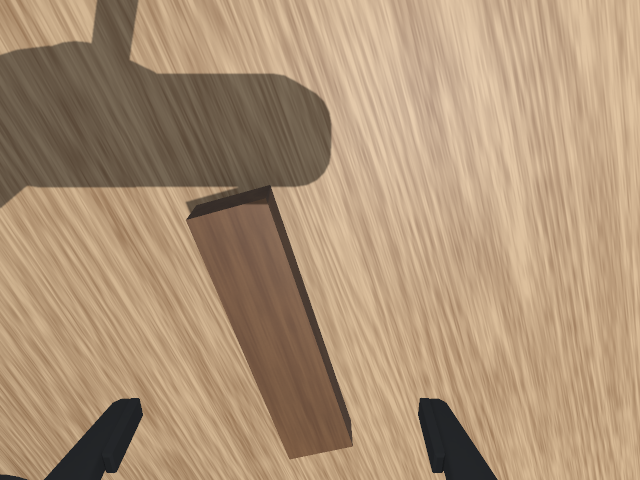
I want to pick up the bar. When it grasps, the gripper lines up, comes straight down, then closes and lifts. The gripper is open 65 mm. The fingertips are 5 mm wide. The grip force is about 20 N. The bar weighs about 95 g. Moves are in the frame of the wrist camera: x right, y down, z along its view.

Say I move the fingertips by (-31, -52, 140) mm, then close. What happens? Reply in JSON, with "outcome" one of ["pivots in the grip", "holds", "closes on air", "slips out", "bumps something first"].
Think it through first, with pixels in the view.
Open fingertips: (183, 216) and (304, 216)
Their height above the table: 6 mm
Way in: clear.
The fingers overlap it by 16 mm from their tips.
Width at the pads: 44 mm
Once gripped, the pads press on it about 15° from head-on.
Weight: about 95 g
Center of mass: (280, 335), 76 mm horizontally from the middle of where it's gripped
The pads can hold that.
Answer: {"outcome": "holds"}

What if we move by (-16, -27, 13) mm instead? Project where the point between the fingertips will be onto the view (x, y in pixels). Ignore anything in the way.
(224, 285)

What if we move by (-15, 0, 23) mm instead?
(233, 377)

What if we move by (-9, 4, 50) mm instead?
(267, 365)
